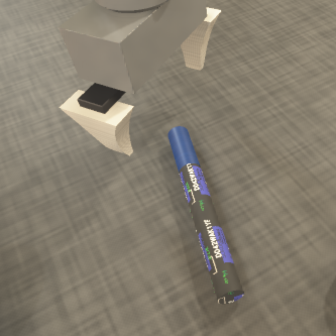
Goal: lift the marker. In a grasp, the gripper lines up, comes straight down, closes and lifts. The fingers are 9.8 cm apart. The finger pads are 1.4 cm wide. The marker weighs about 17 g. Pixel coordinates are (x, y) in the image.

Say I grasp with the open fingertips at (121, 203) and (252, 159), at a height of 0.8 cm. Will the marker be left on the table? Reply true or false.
false
